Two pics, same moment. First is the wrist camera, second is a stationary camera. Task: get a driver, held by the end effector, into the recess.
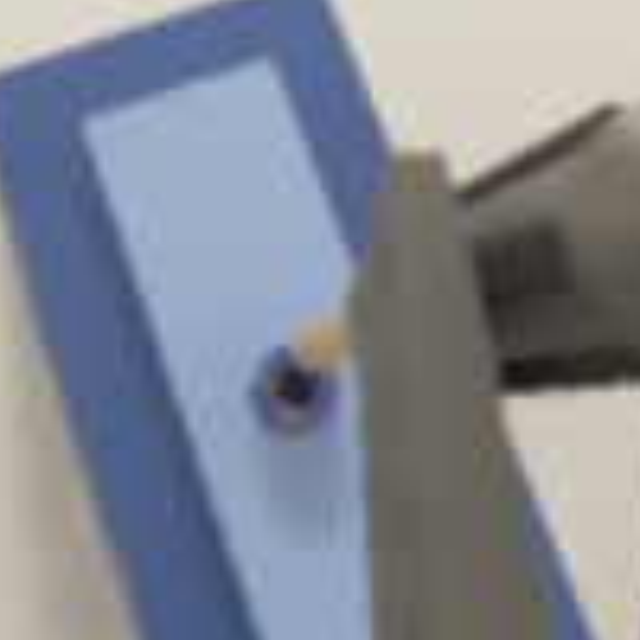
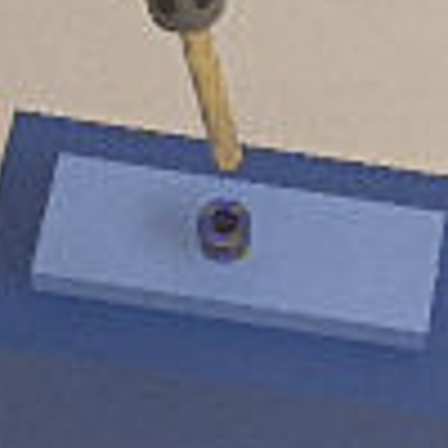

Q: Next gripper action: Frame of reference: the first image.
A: Swing the driver's top 3° to the left and 6° toward the top of the picture, pivoting on its tip. Twist it 18° anticlockwise, as seen from its top. Move the driver 0.8 mm to the right and 0.9 mm toward the bottom of the picture. Then slide it straight in.
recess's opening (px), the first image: (297, 385)
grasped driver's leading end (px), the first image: (313, 347)
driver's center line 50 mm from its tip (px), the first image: (414, 317)
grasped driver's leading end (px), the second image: (228, 159)
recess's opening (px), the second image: (224, 221)
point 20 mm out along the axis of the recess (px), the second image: (222, 172)
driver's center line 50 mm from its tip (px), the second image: (190, 15)
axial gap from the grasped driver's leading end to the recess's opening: 24.6 mm
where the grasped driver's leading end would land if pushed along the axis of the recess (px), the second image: (230, 220)
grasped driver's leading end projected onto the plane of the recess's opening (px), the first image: (290, 378)
